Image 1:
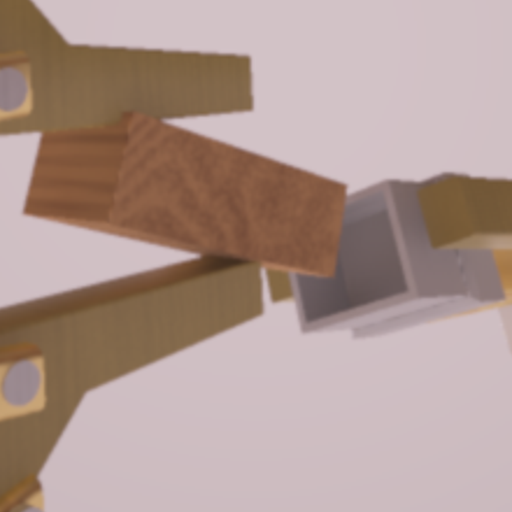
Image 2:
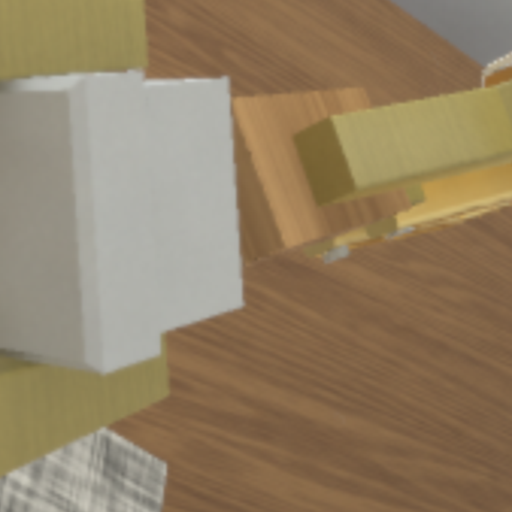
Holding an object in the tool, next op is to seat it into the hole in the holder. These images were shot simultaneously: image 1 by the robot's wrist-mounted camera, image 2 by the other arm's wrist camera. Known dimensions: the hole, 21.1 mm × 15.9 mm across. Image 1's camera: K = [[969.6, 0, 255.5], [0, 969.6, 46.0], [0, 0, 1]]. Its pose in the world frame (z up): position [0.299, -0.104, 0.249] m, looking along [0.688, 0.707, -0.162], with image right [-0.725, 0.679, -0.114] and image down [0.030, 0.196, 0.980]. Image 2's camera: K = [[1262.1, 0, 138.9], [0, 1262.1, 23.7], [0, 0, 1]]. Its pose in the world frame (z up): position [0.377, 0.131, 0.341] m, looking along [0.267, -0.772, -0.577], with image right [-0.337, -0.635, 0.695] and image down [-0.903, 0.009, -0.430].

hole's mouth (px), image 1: [343, 258]
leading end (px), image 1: [294, 226]
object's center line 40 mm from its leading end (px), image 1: [81, 166]
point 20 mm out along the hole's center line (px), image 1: [258, 259]
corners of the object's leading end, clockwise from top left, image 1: [258, 180], [348, 184], [334, 277], [243, 265]
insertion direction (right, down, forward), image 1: [0.68, 0.15, 0.71]
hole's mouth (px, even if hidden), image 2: [168, 189]
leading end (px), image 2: [212, 191]
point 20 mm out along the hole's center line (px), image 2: [275, 168]
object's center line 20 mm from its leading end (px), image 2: [285, 176]
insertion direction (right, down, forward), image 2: [-0.67, 0.03, -0.74]
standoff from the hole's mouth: 13 mm
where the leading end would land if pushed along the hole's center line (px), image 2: [139, 206]
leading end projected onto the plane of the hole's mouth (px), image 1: [346, 227]

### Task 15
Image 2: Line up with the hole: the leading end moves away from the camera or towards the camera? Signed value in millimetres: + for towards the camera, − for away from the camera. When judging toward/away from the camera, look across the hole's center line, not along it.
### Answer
+5

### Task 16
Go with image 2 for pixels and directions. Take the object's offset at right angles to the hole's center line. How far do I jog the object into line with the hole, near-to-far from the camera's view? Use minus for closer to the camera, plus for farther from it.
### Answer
-5 mm

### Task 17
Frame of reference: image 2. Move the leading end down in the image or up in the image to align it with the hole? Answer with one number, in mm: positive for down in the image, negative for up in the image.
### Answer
-1

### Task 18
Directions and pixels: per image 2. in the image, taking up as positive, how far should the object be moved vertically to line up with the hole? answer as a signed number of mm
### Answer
+1 mm

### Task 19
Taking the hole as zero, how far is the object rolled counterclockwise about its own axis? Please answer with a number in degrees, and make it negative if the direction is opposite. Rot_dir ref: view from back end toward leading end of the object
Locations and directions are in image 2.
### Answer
-20.5

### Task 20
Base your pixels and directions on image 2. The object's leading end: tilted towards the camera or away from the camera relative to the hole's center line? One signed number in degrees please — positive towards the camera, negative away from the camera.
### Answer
+9.7

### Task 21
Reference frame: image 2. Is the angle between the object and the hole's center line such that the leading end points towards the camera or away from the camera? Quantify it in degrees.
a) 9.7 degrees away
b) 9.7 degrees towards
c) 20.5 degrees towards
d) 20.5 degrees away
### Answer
b
